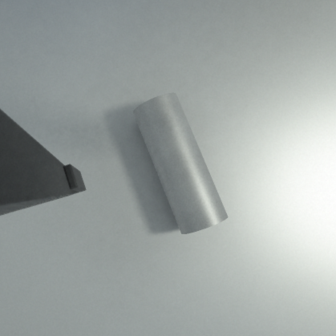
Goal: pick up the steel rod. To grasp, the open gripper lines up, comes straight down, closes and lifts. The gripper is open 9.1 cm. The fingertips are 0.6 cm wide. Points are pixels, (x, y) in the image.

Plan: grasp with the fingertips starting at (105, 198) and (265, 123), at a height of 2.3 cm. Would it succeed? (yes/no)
no
